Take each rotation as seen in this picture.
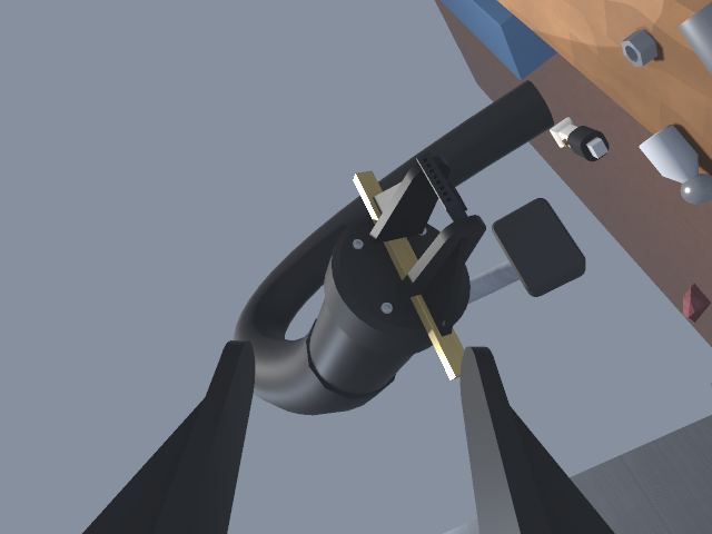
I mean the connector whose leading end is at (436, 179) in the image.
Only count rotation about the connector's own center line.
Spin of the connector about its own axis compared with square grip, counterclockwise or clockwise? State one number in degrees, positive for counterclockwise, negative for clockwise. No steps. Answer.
0

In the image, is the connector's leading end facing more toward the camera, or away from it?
Toward
